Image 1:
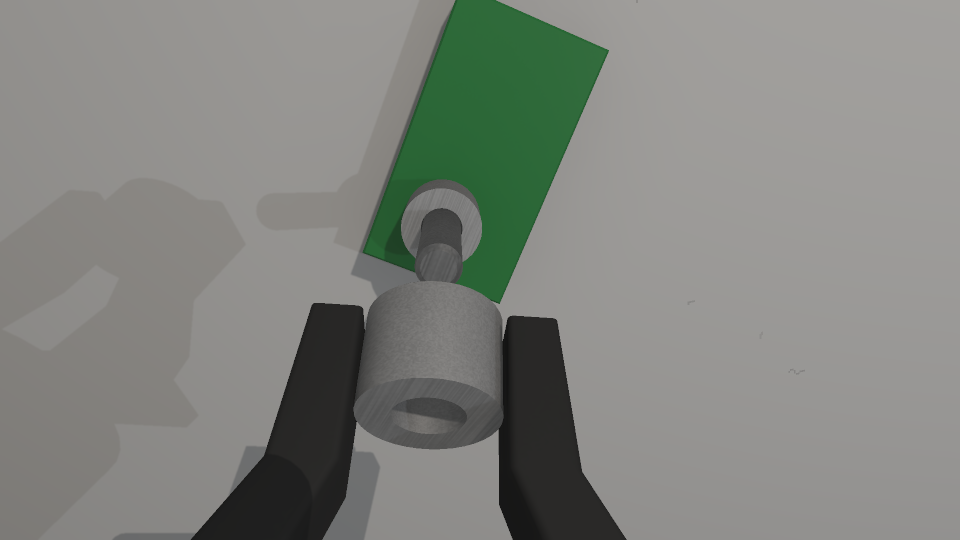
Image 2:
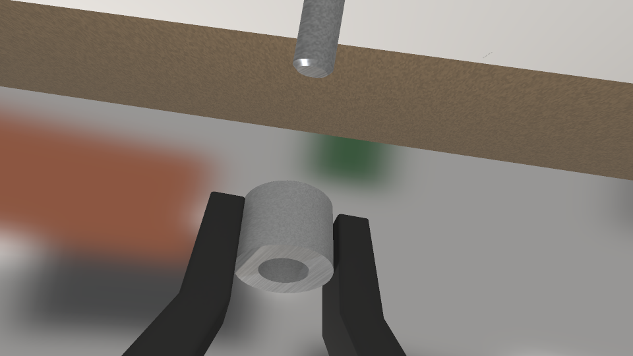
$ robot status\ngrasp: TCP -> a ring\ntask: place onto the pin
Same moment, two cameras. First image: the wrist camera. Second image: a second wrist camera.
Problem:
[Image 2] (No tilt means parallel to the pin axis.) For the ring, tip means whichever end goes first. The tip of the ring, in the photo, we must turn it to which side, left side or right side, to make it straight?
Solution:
right
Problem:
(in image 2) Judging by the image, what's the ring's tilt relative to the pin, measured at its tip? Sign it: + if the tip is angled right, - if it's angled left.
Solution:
-4.8°
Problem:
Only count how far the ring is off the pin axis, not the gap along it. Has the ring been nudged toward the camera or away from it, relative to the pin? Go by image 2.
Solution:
Away from it
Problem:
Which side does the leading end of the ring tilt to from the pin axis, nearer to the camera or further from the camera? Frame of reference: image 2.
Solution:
Further
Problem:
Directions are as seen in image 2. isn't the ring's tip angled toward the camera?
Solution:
no
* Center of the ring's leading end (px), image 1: [435, 322]
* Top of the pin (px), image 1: [438, 268]
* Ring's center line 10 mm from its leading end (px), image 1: [431, 371]
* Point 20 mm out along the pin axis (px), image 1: [436, 295]
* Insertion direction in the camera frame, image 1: [-0.04, -0.28, 0.96]
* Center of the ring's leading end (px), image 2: [287, 208]
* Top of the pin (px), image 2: [312, 72]
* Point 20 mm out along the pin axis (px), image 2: [299, 143]
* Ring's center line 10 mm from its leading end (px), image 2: [285, 241]
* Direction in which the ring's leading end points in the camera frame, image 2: [0.01, -0.77, 0.64]
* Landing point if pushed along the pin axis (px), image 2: [311, 72]
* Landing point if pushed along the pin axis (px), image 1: [439, 265]
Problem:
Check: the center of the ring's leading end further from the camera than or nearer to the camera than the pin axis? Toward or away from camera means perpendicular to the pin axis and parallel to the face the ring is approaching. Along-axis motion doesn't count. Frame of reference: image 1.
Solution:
Nearer
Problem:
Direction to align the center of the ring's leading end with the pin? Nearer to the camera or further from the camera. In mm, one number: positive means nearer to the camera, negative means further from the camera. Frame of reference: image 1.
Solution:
-0.7
